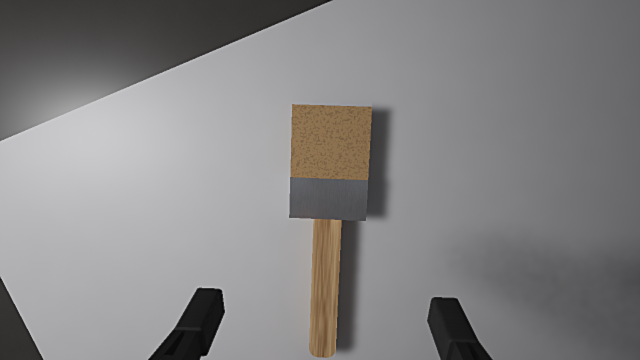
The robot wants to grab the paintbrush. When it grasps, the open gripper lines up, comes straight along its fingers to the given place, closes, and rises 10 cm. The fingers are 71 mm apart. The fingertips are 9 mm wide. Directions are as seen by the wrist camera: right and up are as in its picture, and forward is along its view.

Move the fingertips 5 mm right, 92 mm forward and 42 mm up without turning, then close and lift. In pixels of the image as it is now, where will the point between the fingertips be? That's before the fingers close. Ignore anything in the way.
(330, 182)

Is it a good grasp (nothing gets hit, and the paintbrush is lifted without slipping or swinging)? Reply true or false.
true

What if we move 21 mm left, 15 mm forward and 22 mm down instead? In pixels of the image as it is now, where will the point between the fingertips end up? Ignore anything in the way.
(270, 347)

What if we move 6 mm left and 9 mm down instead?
(309, 332)

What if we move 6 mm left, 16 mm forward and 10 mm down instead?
(310, 313)

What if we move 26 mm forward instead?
(324, 281)
